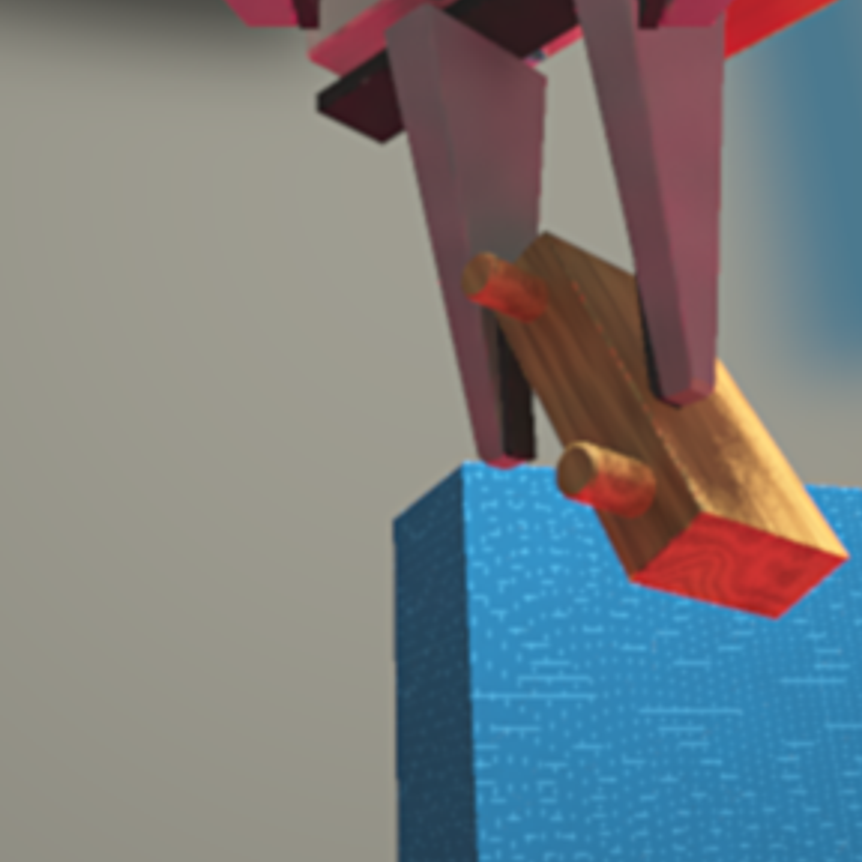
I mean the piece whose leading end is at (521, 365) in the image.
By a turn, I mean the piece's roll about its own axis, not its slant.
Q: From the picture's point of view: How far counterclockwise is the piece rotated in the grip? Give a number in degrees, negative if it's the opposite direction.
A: 24
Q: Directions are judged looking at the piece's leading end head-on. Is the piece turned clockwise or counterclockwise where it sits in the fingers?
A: Counterclockwise
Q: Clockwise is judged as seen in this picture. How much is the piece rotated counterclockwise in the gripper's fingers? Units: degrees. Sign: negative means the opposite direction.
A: 24
